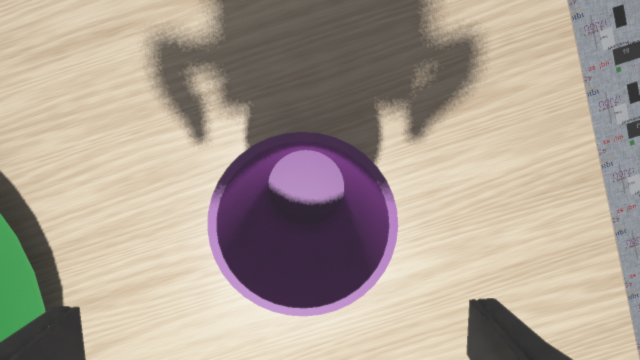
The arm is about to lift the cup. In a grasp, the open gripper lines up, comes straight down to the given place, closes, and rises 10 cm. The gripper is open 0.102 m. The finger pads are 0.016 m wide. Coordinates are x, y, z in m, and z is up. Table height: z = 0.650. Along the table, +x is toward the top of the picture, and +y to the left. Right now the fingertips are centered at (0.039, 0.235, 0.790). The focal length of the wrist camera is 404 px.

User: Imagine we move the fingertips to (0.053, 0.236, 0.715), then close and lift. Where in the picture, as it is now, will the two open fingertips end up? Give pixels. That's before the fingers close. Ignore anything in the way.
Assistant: (172, 212) and (402, 209)

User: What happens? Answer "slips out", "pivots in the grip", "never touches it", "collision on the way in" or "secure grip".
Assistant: secure grip

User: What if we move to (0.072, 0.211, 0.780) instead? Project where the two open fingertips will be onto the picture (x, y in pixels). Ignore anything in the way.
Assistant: (182, 203) and (545, 198)

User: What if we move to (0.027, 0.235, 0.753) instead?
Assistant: (144, 308) and (426, 302)

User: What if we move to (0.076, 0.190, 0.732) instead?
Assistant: (272, 166) and (530, 163)
